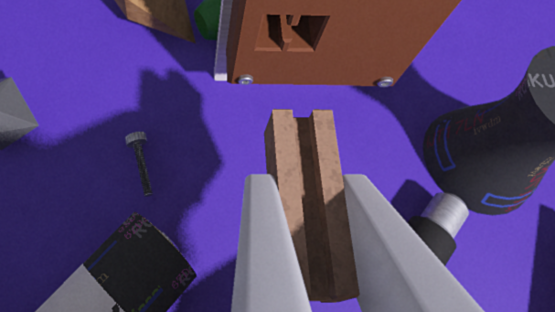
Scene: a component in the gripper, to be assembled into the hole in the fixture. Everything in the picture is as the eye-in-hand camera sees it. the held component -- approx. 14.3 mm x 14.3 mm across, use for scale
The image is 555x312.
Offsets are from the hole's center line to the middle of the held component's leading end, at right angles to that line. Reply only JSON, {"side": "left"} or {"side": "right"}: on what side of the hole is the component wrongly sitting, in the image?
{"side": "left"}
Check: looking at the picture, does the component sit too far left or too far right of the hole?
Too far left
